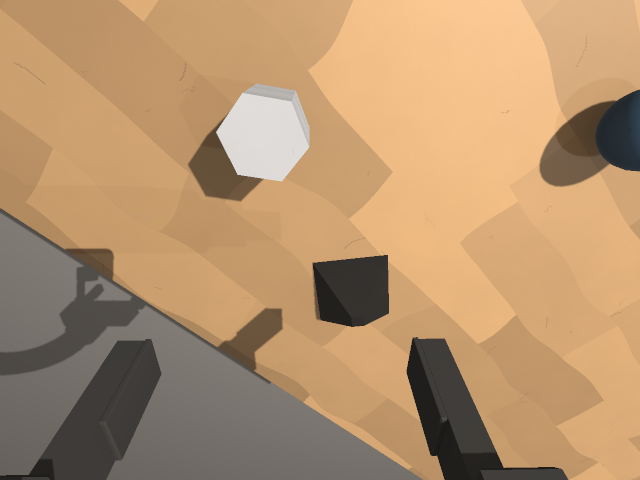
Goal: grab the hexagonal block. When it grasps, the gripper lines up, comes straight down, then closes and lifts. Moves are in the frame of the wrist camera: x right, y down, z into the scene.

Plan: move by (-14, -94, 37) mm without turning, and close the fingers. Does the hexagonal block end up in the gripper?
Yes

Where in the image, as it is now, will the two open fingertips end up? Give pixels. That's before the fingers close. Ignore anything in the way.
(164, 129) and (360, 131)

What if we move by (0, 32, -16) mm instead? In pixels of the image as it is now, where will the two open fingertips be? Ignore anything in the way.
(132, 473) and (420, 469)
